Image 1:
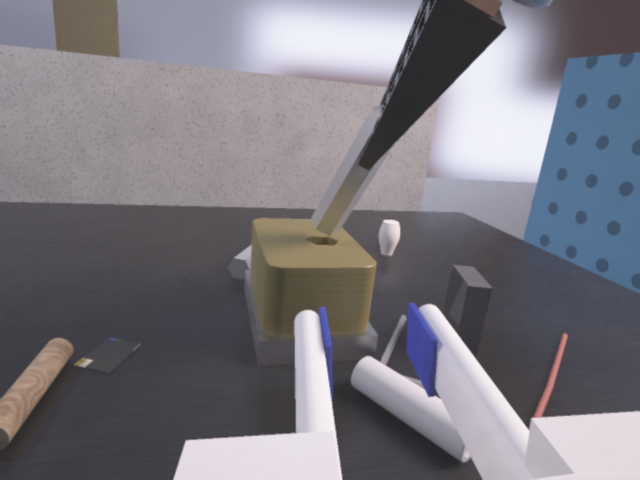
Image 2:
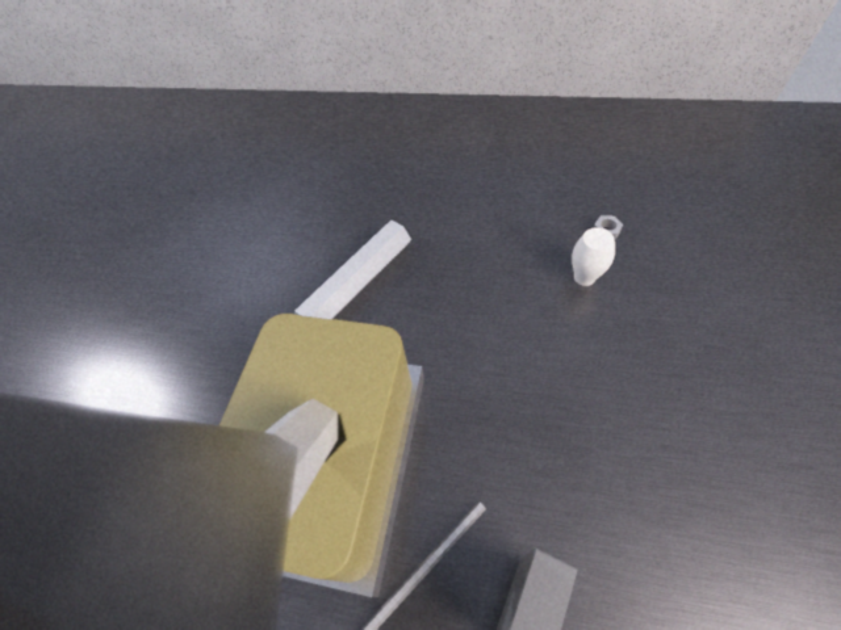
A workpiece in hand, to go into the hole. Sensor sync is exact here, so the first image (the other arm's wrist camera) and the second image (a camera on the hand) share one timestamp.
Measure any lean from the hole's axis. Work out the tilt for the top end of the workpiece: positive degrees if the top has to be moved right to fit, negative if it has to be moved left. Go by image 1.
-18.9°

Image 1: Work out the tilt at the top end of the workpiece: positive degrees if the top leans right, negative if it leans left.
+18.9°

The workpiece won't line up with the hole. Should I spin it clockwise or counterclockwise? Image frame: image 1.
Spin it 20.0° counterclockwise.

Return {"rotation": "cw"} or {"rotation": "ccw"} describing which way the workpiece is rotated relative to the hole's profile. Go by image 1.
{"rotation": "cw"}

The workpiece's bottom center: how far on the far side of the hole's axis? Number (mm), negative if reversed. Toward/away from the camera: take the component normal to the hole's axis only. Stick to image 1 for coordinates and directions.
0

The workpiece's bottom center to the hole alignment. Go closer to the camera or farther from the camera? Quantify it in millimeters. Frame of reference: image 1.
0 mm

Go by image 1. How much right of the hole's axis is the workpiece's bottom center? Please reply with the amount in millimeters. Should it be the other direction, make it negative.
1

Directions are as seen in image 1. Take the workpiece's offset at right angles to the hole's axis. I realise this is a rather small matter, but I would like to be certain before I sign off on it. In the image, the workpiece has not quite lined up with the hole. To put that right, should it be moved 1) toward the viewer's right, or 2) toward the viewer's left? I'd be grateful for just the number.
2

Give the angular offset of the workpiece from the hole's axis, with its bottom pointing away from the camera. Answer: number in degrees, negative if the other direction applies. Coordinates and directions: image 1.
27.9

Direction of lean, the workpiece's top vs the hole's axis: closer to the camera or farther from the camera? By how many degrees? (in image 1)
closer, 27.9 deg
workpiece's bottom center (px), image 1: [325, 224]
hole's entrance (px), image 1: [322, 240]
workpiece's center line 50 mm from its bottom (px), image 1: [356, 172]
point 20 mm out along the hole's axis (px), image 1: [325, 213]
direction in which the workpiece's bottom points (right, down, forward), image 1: [-0.38, 0.63, 0.68]
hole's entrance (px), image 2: [319, 434]
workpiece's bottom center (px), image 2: [312, 426]
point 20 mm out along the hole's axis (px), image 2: [305, 418]
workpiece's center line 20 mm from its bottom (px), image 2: [300, 440]
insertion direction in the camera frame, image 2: [0.08, 0.53, 0.84]
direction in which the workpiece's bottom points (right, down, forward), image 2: [-0.02, -0.01, 1.00]
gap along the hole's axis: 12 mm
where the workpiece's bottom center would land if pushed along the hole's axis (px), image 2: [321, 435]
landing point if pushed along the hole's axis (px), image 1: [323, 240]
